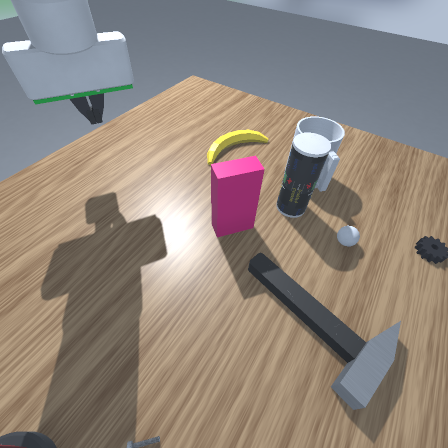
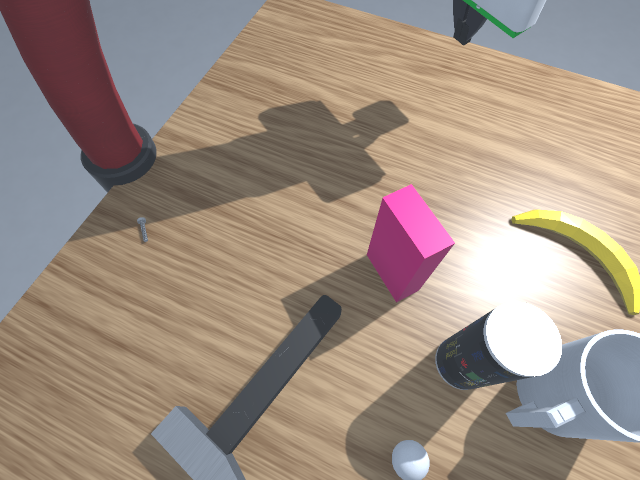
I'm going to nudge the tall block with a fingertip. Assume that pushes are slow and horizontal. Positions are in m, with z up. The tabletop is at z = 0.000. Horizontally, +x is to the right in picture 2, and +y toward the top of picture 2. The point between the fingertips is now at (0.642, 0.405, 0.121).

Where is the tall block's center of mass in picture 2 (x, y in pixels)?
(403, 249)
